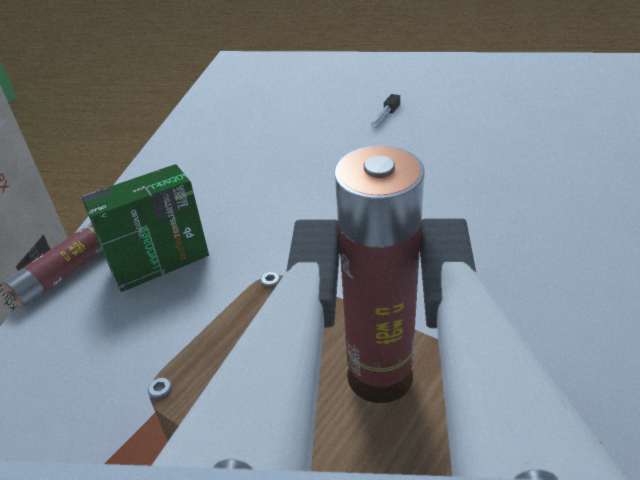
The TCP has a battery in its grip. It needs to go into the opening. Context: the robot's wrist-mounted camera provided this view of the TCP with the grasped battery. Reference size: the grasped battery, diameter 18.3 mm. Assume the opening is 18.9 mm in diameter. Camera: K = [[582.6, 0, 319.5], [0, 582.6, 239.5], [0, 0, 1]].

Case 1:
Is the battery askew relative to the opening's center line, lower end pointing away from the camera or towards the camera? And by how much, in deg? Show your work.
Lower end at (379, 359)
50 mm back along its center line: (379, 224)
If it were straight, that would be at (379, 216)
The difference has a component of 8.0 px towards the camera
At about 2.74 px/mm, that's 8.0 / 2.74 = 2.9 mm
Its top leans asin(2.9 / 50) = 3° that way, so its lower end points away from the camera
=> 3 deg away

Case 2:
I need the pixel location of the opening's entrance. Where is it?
(379, 375)

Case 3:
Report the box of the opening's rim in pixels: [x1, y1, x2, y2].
[347, 349, 413, 403]

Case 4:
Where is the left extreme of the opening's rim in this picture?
(347, 374)

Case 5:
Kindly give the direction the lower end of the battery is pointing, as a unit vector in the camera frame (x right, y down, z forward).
[0.07, 0.73, 0.68]

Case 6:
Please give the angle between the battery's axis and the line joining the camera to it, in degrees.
36

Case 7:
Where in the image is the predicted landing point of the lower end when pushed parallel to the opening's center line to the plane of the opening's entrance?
(379, 375)
